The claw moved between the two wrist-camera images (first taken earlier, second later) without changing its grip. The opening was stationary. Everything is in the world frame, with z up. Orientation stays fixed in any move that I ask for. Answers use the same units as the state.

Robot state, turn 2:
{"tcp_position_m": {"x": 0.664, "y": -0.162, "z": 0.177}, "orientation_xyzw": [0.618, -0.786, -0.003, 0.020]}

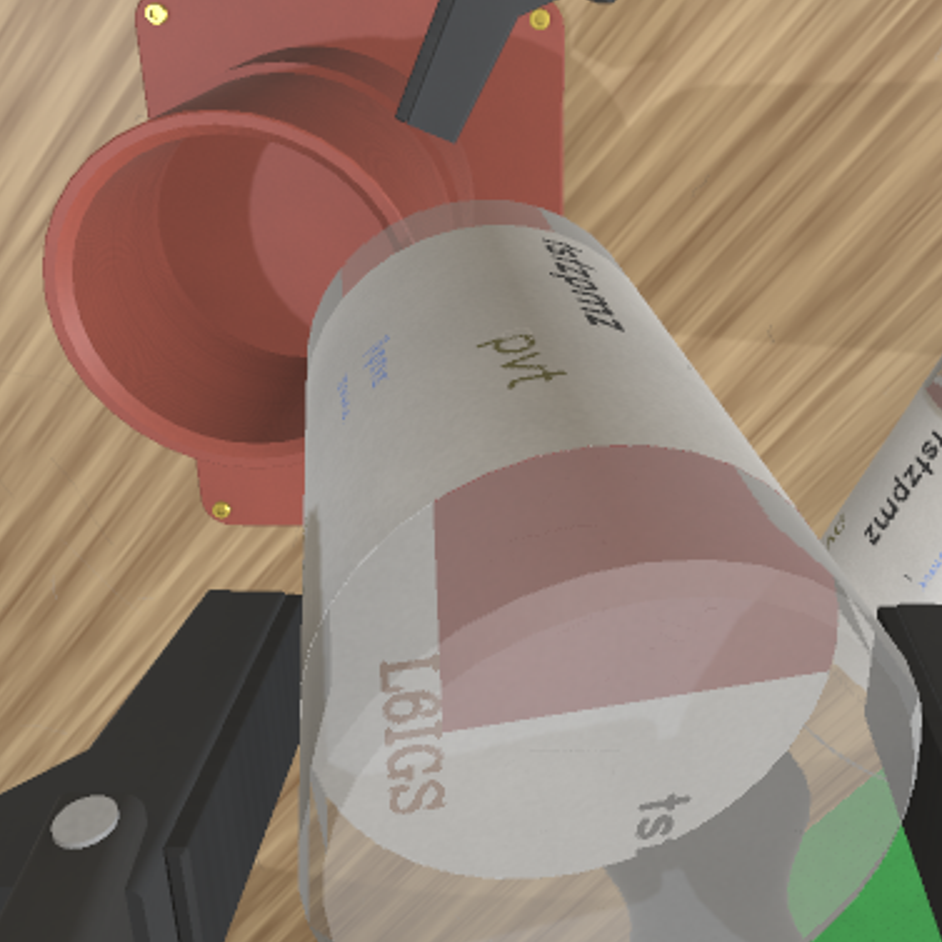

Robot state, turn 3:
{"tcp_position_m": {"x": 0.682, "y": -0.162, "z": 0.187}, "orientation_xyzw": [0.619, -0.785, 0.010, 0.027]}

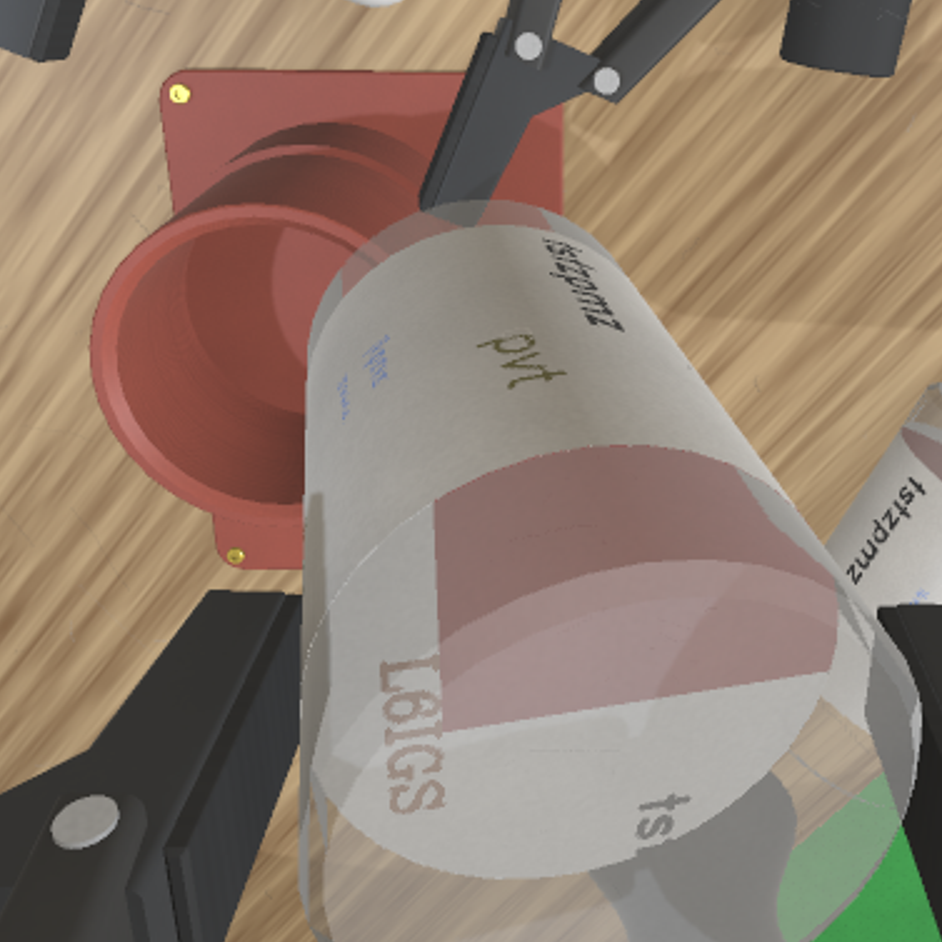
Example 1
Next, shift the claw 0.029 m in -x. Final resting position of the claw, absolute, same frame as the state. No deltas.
{"x": 0.653, "y": -0.162, "z": 0.187}
